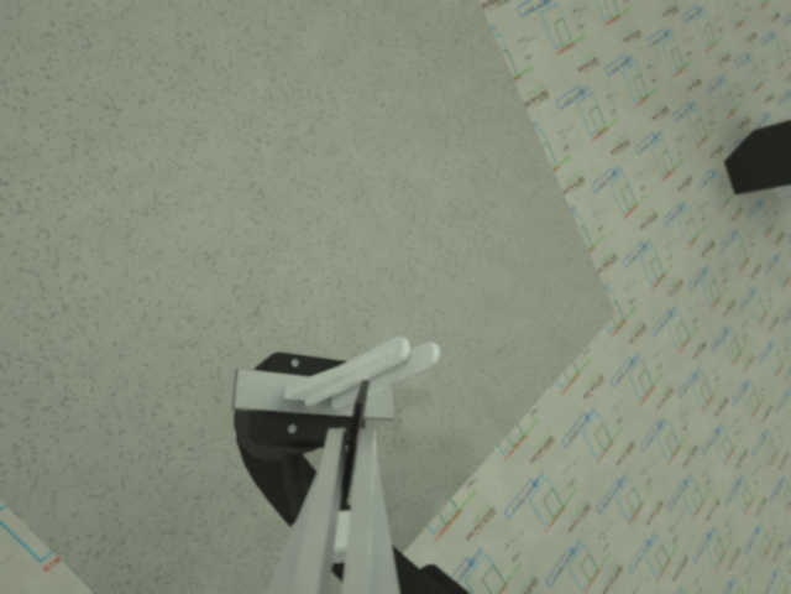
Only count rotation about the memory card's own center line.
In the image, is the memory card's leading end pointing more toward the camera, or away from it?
Away

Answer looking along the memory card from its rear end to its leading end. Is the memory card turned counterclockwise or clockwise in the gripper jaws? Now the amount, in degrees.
9 degrees clockwise

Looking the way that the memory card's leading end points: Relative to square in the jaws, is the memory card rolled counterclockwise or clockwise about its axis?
Clockwise

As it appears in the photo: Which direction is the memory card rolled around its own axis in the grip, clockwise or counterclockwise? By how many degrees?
9 degrees clockwise
